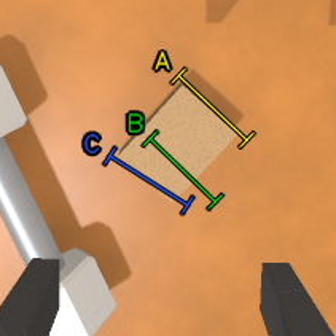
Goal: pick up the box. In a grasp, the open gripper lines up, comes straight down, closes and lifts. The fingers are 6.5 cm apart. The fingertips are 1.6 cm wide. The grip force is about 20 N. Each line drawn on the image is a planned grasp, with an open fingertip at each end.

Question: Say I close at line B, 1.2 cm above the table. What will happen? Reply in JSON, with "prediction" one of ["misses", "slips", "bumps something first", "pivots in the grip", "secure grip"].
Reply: {"prediction": "bumps something first"}
